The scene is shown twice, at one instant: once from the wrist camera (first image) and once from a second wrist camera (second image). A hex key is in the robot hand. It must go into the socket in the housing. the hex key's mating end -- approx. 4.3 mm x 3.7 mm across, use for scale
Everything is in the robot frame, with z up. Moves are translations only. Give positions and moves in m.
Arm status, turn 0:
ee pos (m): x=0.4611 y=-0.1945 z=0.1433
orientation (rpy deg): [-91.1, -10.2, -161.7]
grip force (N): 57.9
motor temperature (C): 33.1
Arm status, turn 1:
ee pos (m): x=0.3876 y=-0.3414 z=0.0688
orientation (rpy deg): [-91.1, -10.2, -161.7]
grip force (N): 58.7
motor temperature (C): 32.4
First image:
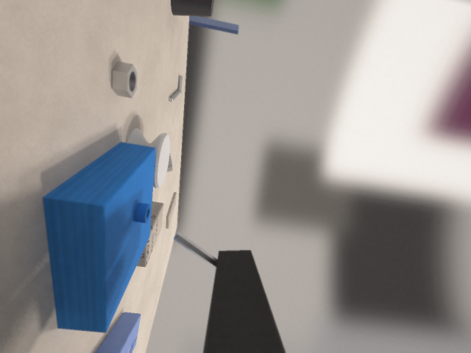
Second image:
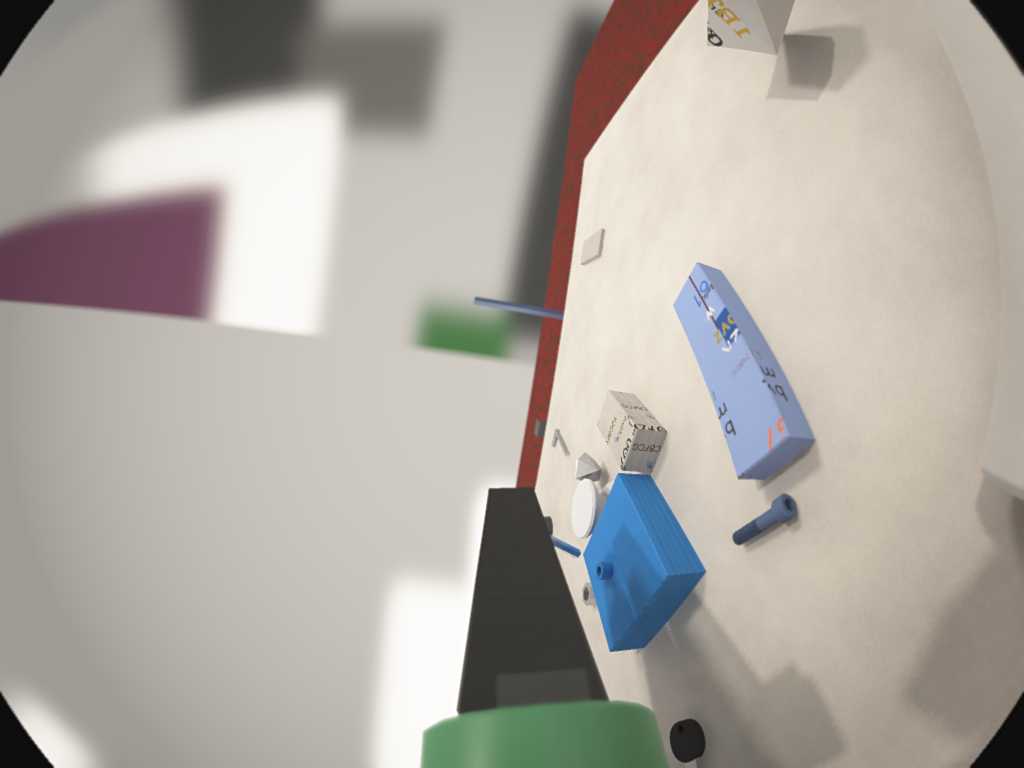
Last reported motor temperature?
32.4 C
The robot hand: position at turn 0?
x=0.4611 y=-0.1945 z=0.1433
